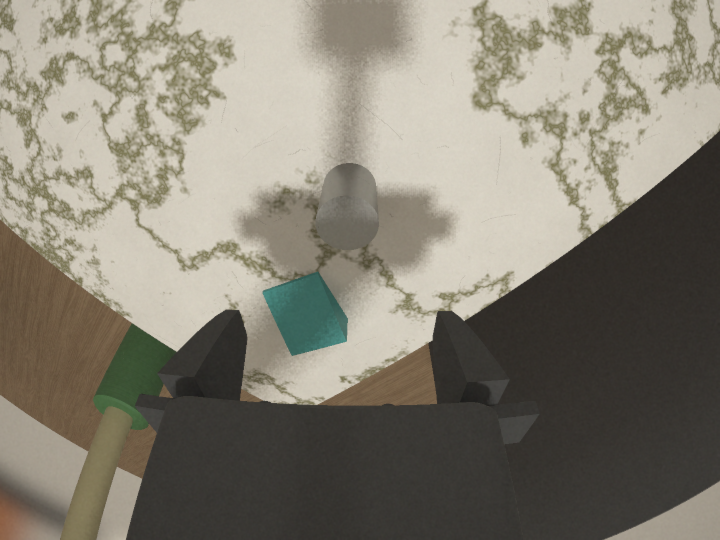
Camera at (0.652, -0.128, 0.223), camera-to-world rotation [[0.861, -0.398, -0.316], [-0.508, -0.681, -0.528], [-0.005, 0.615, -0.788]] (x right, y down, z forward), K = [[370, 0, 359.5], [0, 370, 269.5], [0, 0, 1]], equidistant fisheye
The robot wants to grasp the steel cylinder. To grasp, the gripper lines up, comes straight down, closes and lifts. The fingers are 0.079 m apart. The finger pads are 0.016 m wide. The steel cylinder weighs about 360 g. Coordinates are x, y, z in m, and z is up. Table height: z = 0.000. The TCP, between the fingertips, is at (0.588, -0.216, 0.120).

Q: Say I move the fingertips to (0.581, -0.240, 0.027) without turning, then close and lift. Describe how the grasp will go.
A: It slips out as the fingers close.

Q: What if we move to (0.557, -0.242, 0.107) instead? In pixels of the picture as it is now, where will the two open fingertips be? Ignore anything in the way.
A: (240, 355) and (394, 358)

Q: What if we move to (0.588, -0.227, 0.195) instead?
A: (221, 509) and (474, 513)

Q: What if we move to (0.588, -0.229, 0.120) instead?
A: (262, 340) and (445, 341)

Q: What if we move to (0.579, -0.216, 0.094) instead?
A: (243, 290) and (409, 290)

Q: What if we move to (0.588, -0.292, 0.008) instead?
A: (347, 276) and (451, 276)

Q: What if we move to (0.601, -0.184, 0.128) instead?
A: (205, 271) and (437, 271)

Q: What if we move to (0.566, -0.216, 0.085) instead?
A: (228, 289) and (383, 290)

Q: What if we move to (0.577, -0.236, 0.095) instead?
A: (264, 319) and (421, 319)
